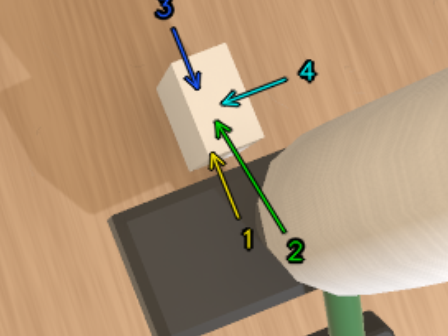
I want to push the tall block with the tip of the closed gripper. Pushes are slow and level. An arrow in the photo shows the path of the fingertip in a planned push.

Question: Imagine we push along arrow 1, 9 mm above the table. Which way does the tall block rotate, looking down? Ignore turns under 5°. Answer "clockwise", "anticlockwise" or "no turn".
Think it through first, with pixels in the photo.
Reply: The push goes from (238, 217) to (212, 154).
In the photo, it goes mostly up.
The center of mass is at (206, 111). Projected to the push's height, it's at (198, 118).
The push's line passes through the center of mass.
Pushing up, through the center of mass, slides it with almost no turn.
Answer: no turn
